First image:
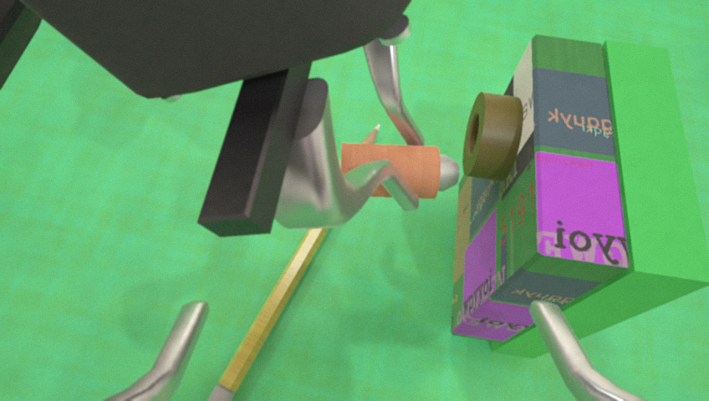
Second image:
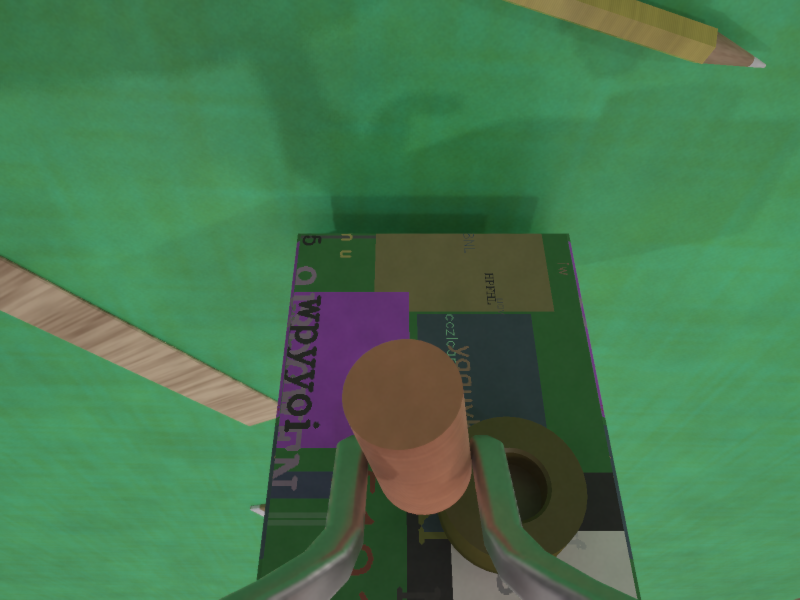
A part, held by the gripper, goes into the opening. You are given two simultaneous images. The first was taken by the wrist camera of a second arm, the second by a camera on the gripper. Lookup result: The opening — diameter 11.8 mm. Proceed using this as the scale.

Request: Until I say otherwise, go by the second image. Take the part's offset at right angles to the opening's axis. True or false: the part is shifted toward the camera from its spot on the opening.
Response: True
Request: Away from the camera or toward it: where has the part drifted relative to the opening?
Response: Toward it
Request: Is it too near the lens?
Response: Yes
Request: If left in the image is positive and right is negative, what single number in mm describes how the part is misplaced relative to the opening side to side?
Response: +13.5 mm
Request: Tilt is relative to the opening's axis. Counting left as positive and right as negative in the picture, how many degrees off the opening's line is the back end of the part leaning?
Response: 7.2°
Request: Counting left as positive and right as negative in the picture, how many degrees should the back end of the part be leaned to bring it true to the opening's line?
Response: -7.2°
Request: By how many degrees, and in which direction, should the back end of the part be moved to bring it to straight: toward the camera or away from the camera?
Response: 2.6°, away from the camera
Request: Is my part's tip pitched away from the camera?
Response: Yes.
